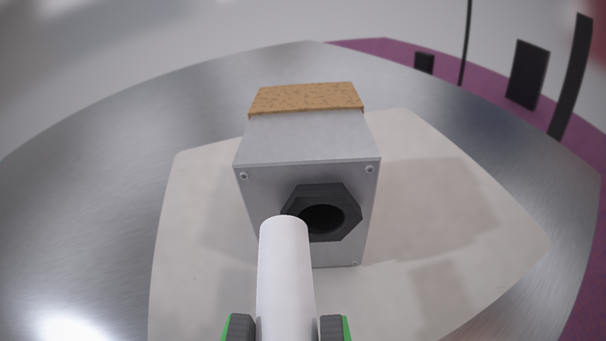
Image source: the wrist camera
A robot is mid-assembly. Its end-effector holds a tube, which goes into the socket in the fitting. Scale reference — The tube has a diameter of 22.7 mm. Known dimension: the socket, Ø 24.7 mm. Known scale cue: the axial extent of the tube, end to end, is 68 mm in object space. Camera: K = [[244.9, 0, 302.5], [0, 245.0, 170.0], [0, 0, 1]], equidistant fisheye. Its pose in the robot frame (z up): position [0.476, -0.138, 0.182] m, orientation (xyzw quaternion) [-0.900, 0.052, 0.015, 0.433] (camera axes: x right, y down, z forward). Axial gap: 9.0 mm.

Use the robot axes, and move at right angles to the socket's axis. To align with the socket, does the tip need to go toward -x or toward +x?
+x
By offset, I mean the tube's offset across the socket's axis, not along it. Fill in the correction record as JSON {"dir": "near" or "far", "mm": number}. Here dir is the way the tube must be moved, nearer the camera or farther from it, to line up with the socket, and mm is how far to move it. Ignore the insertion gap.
{"dir": "far", "mm": 4}
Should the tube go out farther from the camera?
Yes
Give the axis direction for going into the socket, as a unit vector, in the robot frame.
[0.09, 1.00, 0.00]
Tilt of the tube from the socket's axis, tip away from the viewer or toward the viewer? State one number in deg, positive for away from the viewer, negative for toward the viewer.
0
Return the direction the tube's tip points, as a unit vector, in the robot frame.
[0.01, 1.00, 0.00]
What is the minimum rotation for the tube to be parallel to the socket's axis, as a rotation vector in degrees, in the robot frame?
[0, 0, -4]
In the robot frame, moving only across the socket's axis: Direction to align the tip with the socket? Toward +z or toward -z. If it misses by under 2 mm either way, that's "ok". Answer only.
-z
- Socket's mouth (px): (321, 221)
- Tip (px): (283, 230)
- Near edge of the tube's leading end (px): (282, 215)
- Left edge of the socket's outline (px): (297, 221)
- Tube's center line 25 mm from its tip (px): (284, 277)
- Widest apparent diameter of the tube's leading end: 48 px
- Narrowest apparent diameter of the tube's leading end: 29 px
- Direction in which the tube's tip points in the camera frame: [-0.07, -0.62, 0.78]
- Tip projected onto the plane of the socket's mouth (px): (284, 216)
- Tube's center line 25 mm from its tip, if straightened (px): (280, 277)
